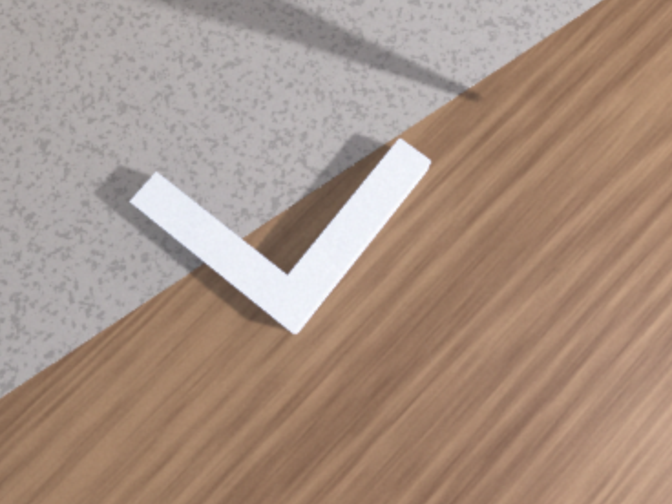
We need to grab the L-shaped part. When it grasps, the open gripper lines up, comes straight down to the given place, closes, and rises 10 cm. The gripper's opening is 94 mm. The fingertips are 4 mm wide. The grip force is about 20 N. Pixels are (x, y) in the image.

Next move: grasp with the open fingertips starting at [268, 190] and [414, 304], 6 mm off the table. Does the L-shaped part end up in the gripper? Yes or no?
Yes
